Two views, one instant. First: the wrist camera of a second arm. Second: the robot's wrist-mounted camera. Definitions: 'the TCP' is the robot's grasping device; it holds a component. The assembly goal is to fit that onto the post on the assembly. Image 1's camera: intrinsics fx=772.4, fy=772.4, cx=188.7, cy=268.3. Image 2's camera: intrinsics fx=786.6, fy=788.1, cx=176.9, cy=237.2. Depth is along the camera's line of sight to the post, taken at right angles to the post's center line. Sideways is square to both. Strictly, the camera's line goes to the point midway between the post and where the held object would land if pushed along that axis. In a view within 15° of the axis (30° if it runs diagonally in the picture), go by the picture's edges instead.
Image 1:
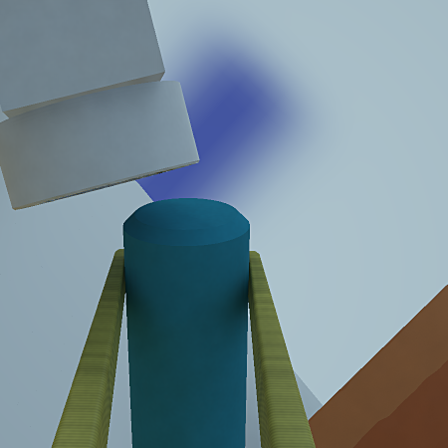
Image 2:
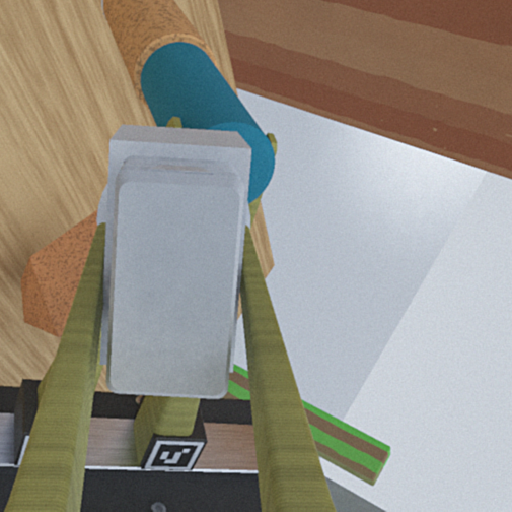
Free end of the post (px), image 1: [186, 212]
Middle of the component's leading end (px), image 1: [107, 186]
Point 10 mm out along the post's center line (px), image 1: [185, 154]
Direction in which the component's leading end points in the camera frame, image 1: [0.25, 0.96, 0.12]
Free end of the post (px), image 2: [230, 171]
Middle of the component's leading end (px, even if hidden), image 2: [173, 211]
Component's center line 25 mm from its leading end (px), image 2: [173, 237]
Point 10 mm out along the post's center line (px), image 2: [242, 192]
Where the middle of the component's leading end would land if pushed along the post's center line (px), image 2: [167, 196]
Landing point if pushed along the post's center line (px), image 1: [109, 228]

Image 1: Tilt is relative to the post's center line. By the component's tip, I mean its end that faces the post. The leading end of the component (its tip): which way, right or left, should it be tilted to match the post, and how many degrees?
Left, 13.2°

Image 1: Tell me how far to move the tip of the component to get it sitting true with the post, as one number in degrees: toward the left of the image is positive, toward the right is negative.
13.2°

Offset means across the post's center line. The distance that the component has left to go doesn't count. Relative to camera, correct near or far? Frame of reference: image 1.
Far

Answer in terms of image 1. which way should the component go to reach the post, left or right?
right

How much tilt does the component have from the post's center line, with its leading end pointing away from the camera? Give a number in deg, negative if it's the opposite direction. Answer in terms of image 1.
-15.7

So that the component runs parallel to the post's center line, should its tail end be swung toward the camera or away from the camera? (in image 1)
Toward
